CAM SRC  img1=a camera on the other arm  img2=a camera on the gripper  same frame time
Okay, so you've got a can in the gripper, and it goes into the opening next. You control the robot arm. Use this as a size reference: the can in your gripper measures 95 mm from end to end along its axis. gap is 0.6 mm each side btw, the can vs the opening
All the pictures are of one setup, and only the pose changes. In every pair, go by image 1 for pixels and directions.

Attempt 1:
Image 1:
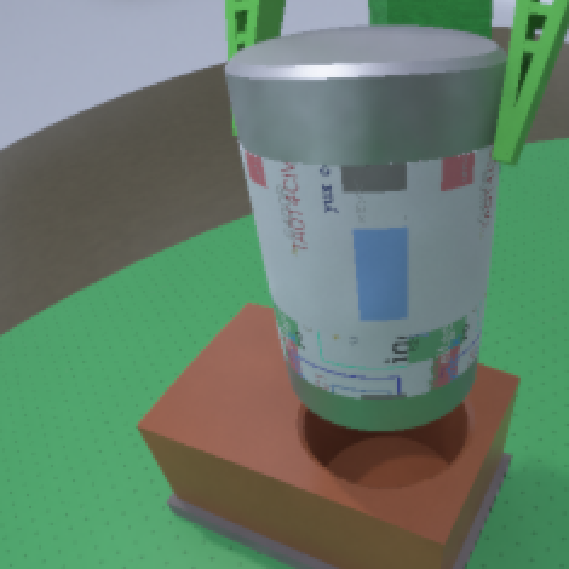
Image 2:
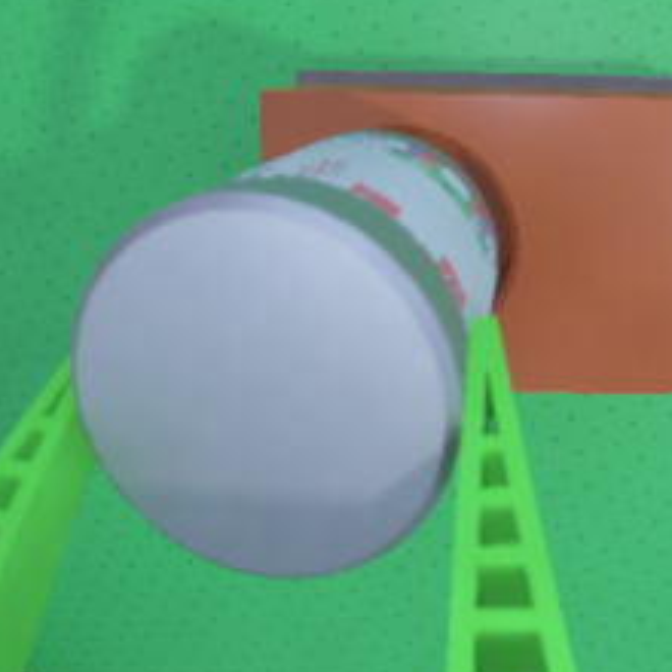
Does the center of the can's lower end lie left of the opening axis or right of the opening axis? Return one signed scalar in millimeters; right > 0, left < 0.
-1
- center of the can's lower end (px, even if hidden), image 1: (382, 365)
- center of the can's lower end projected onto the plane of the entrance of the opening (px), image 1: (384, 424)

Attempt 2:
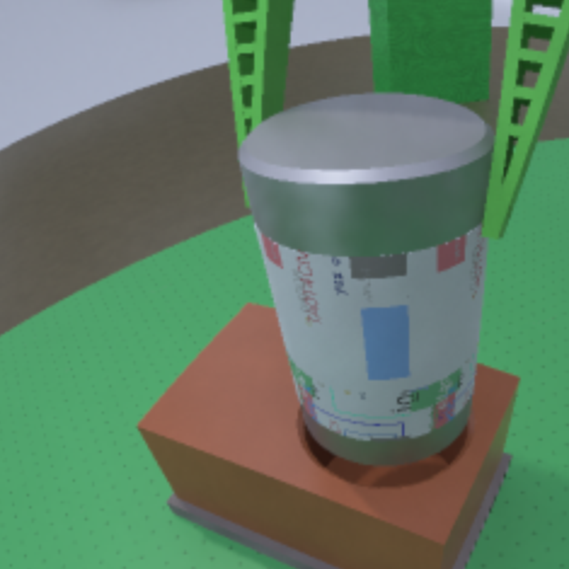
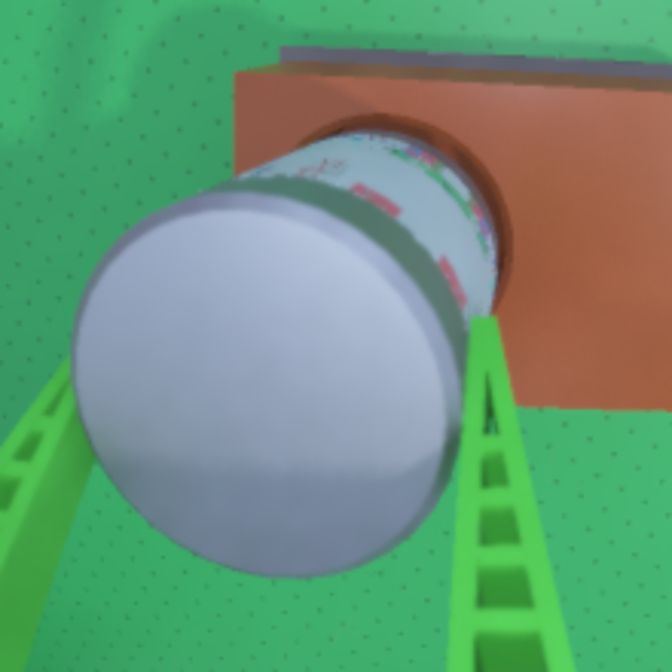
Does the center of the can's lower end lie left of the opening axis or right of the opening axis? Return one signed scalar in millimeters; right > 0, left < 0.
0
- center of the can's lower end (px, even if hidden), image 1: (386, 401)
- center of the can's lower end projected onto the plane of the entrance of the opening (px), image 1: (387, 415)

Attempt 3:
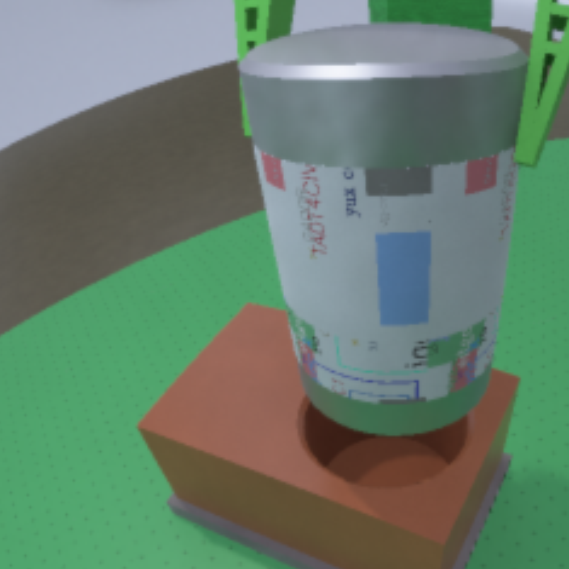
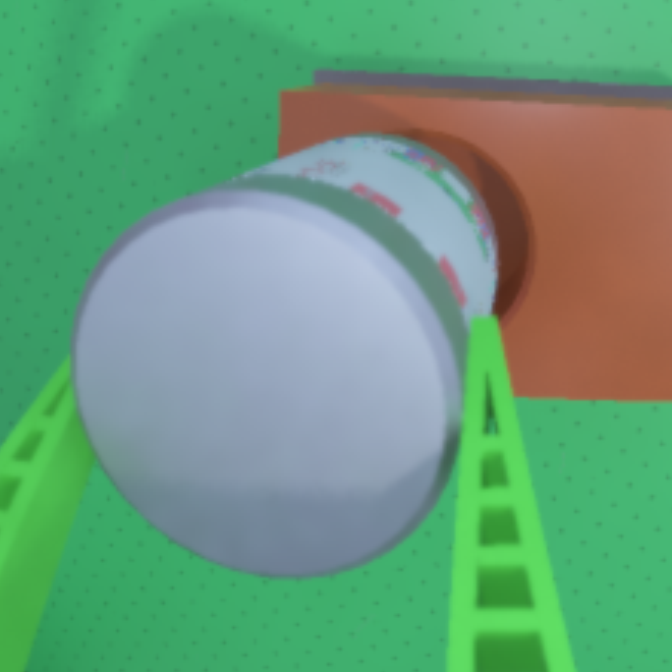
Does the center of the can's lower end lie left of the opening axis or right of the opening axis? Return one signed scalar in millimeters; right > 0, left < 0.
3
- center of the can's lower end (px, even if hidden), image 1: (395, 367)
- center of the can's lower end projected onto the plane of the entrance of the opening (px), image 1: (395, 428)

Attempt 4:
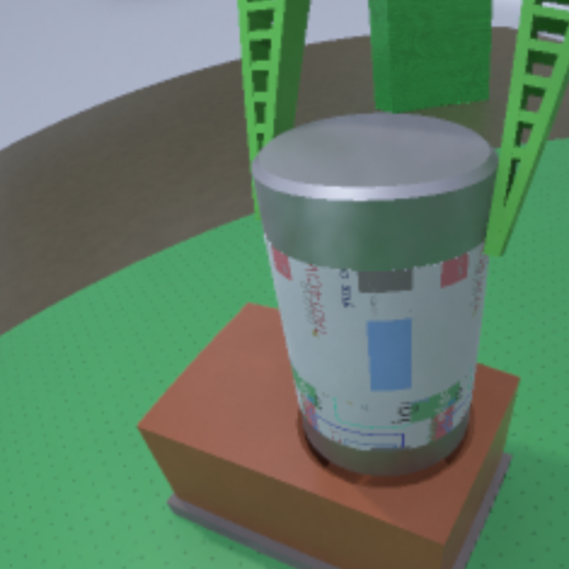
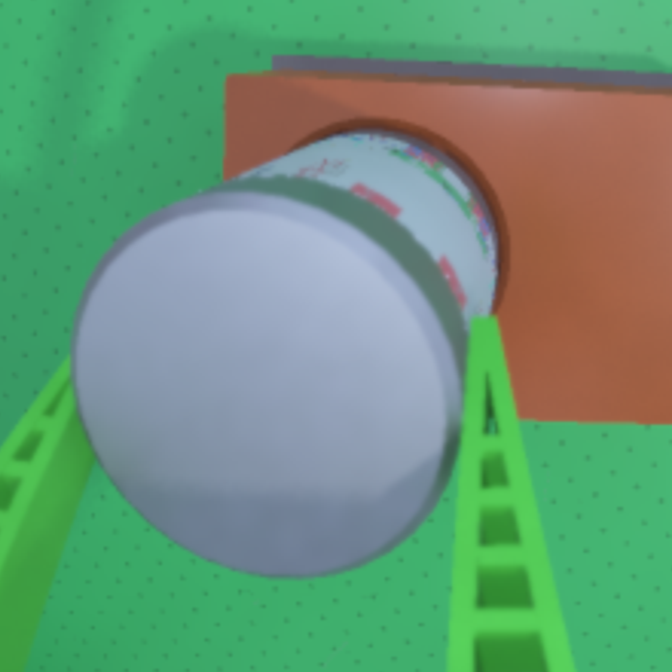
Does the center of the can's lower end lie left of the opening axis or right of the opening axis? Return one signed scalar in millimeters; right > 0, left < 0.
0
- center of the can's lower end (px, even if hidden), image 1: (385, 413)
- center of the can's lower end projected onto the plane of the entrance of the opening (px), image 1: (385, 415)

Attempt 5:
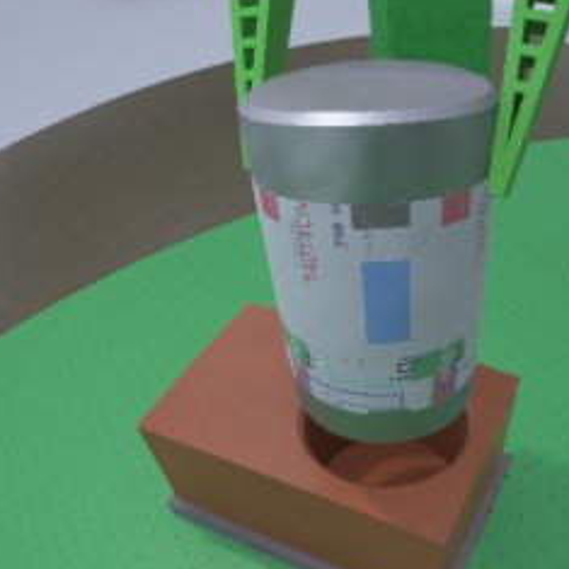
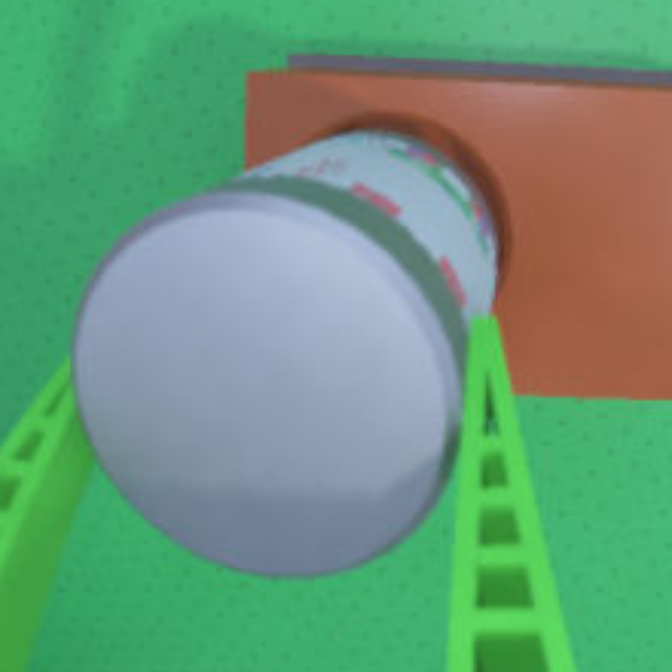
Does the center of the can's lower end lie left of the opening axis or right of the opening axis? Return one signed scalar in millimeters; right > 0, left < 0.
0
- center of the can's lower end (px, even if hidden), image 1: (384, 379)
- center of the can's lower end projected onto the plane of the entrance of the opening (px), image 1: (385, 414)
